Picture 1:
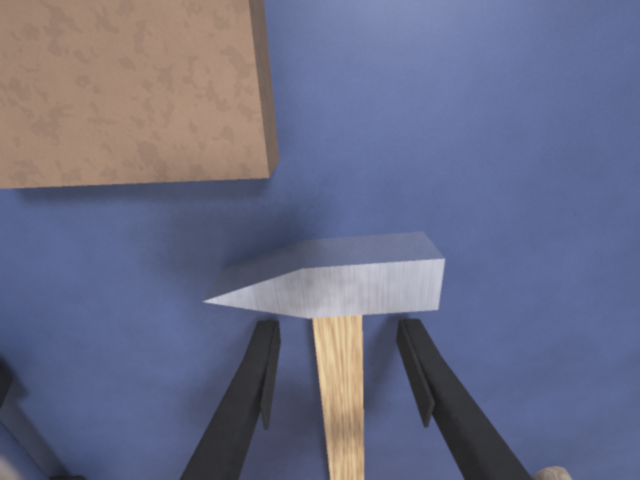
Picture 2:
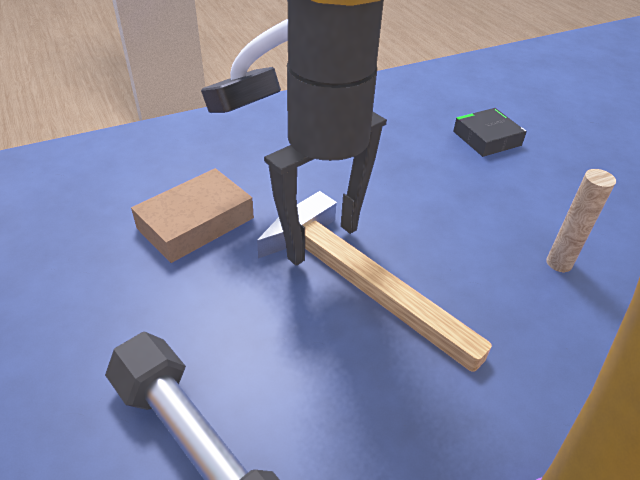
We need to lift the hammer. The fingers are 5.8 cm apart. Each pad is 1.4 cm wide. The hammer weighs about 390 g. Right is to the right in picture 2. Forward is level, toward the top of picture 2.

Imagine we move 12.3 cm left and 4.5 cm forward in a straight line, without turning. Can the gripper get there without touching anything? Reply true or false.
false
